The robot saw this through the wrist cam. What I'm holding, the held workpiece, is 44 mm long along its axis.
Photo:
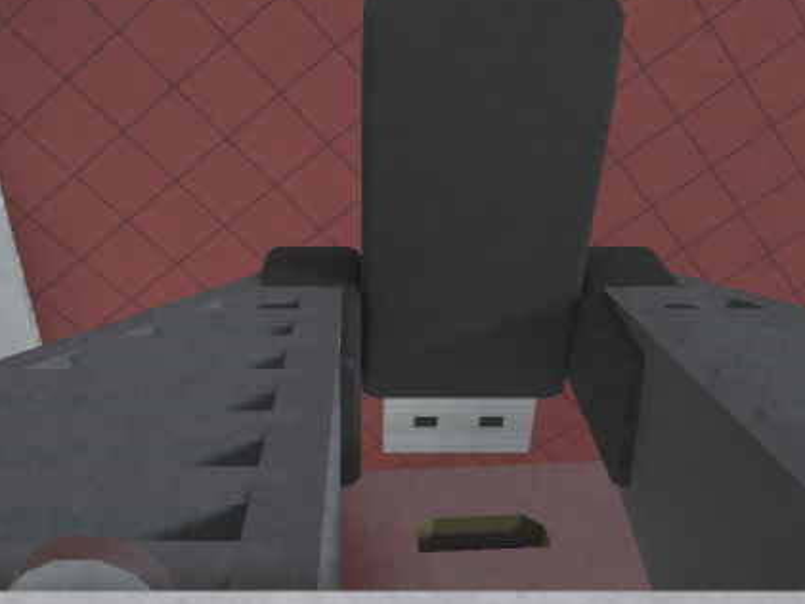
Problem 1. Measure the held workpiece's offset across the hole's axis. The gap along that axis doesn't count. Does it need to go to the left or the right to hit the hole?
right

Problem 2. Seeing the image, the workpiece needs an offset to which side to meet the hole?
The right

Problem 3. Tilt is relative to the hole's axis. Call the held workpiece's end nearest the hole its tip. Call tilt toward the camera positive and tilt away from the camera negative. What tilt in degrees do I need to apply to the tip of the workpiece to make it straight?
+3°

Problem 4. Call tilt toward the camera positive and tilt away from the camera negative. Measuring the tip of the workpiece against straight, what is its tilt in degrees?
-3°

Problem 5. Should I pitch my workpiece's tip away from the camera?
No.

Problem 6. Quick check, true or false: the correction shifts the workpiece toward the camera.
False

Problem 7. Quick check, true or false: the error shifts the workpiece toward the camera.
True

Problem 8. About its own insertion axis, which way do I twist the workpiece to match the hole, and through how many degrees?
Counterclockwise, through 4 degrees.

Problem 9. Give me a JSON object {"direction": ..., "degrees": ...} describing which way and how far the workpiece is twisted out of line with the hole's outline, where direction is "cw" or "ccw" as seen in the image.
{"direction": "cw", "degrees": 4}

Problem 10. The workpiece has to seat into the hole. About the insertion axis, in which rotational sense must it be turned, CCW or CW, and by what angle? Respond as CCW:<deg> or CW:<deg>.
CCW:4
